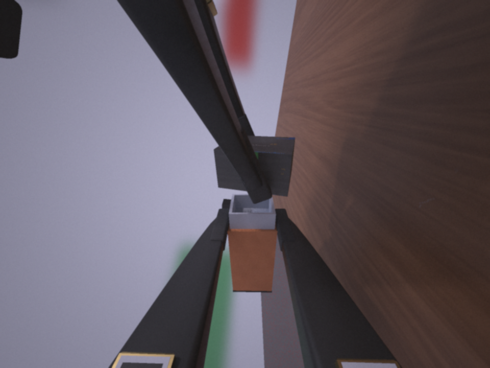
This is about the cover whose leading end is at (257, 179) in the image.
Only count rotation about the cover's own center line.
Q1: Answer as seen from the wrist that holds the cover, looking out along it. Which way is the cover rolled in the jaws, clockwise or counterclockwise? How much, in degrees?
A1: Clockwise, 15 degrees
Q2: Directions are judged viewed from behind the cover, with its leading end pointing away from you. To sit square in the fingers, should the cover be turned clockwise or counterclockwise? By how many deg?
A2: Counterclockwise, 15 degrees
